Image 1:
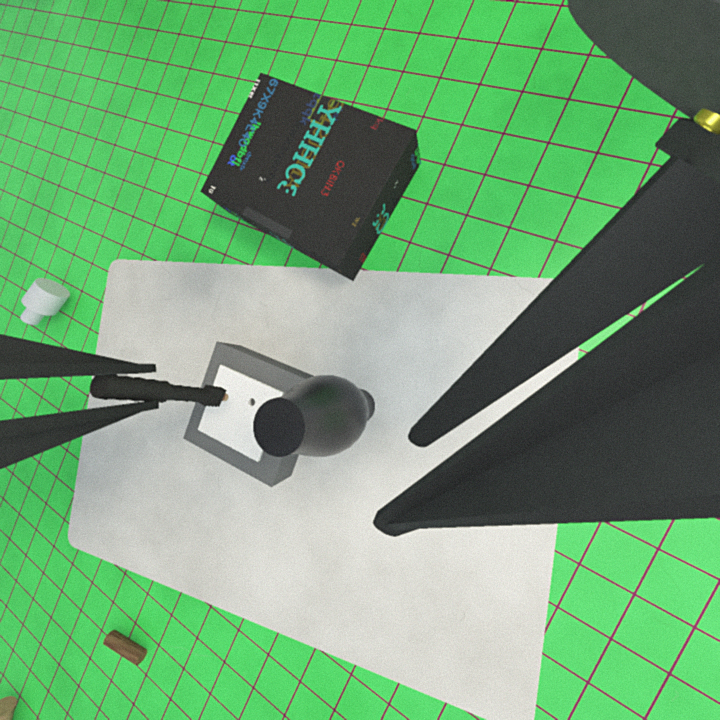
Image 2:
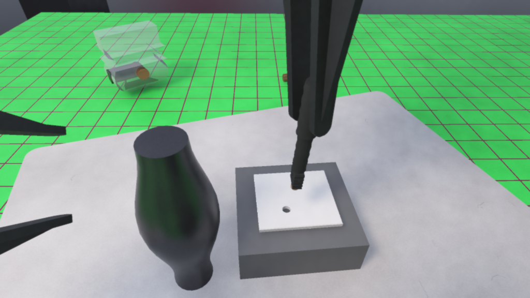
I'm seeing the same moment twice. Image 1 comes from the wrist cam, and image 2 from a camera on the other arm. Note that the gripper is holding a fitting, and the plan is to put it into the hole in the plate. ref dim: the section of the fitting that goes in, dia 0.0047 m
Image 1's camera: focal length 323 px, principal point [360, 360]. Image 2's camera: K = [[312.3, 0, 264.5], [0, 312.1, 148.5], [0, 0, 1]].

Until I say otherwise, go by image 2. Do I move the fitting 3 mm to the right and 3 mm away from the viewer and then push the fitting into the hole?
Not yet. That move goes the wrong way. Swing the fitting's rear end 4 deg to the left and 5 deg away from the viewer, pivoting on its tip. Shift the fitting 3 mm to the left and 3 mm away from the viewer. Then guide it straight in.
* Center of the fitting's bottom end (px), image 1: [225, 397]
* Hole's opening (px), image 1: [251, 402]
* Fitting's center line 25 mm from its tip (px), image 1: [190, 394]
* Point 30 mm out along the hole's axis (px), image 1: [217, 405]
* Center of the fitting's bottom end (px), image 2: [294, 187]
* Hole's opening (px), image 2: [286, 209]
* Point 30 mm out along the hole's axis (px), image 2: [289, 172]
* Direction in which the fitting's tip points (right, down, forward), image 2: [-0.06, 0.70, 0.71]
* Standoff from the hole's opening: 22 mm
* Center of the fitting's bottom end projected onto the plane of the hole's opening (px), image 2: [291, 213]
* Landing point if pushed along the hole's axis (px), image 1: [249, 395]
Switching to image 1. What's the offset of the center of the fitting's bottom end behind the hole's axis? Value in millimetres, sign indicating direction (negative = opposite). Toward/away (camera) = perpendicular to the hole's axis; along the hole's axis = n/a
+1
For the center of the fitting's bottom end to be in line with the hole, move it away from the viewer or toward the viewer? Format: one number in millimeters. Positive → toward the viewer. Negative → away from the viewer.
+1
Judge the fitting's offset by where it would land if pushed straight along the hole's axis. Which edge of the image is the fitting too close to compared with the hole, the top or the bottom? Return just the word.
top
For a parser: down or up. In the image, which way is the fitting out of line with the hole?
up
